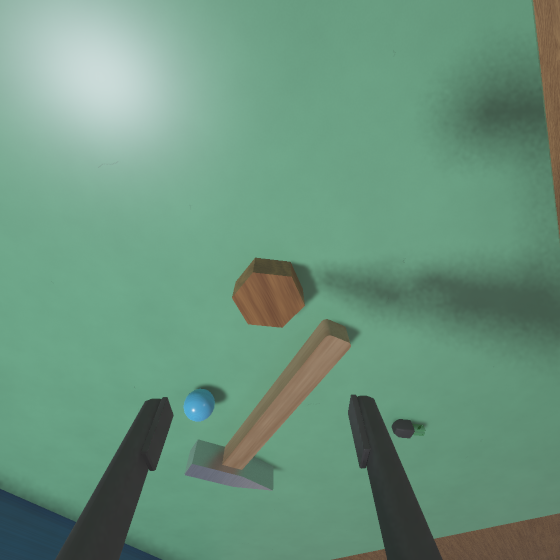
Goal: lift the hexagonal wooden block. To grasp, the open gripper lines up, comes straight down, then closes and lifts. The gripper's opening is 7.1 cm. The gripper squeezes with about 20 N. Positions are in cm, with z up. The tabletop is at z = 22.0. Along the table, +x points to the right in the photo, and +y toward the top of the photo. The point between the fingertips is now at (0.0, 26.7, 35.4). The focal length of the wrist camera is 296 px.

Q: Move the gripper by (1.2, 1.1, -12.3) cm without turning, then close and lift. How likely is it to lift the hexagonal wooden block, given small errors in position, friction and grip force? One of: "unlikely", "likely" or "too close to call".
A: unlikely

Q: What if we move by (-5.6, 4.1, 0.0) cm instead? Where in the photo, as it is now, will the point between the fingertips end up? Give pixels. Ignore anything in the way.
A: (81, 324)

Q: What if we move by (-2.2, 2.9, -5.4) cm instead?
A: (220, 274)

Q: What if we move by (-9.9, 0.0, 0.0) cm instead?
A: (11, 404)

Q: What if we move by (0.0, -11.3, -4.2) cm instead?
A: (268, 451)
